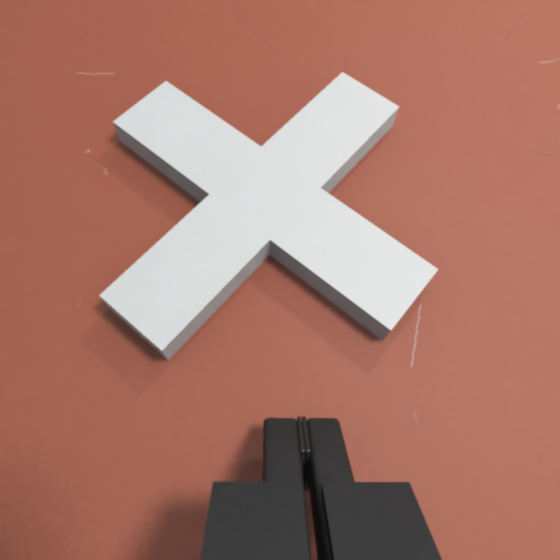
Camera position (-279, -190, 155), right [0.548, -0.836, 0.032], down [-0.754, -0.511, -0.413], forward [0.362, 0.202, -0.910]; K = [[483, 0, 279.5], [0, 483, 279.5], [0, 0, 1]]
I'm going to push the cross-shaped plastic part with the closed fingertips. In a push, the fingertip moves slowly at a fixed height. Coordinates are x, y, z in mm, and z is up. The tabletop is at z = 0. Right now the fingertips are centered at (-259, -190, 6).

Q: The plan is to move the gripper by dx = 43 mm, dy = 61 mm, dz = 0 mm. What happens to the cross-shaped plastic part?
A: It slides, and turns clockwise by about 20° (seen from above).

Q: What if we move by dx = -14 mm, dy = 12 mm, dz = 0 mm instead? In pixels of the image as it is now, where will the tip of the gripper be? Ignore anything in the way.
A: (240, 453)
